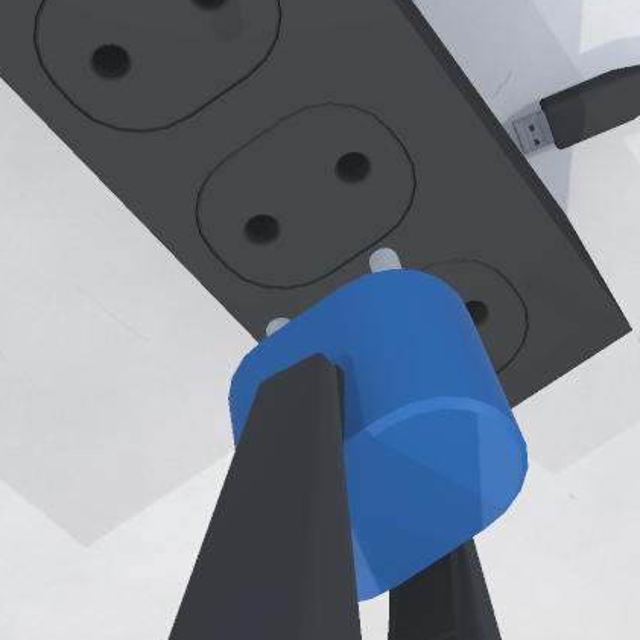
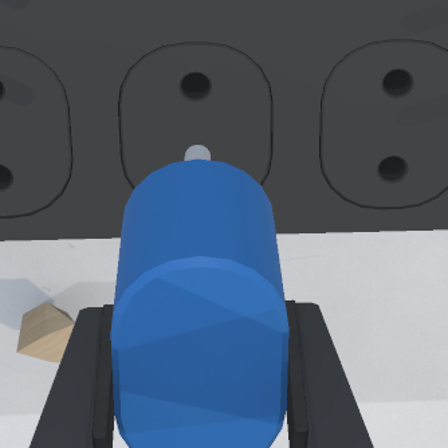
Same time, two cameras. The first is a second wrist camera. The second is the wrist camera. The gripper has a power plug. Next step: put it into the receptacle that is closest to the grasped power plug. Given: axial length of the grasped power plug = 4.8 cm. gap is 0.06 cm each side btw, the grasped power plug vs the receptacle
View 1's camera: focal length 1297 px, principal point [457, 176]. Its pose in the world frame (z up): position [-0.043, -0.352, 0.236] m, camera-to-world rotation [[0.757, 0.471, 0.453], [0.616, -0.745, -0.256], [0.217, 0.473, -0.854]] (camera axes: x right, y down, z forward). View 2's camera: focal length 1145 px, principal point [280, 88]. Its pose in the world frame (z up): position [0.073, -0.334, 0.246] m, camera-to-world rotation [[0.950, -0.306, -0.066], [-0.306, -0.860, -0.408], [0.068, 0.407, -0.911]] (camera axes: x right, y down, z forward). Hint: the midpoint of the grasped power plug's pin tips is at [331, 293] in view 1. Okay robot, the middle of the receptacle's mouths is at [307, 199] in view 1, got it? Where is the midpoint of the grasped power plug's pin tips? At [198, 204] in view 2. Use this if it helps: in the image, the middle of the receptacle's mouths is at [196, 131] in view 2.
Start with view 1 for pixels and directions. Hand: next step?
It's lined up and straight, so guide it straight in.
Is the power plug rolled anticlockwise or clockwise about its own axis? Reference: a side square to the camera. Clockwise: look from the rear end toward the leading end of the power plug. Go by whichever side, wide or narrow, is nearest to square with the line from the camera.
Anticlockwise
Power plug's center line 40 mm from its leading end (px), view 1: [379, 467]
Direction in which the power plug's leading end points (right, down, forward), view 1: [-0.23, -0.47, 0.85]
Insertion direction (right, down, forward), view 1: [-0.22, -0.47, 0.85]
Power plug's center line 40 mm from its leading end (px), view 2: [200, 341]
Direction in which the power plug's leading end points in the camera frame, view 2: [-0.07, -0.39, 0.92]
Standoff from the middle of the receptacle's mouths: 29 mm
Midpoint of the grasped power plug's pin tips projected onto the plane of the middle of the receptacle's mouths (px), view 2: [197, 130]
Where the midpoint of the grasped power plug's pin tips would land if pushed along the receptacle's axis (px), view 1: [308, 200]
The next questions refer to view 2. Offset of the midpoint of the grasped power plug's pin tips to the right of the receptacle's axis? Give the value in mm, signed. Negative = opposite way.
0
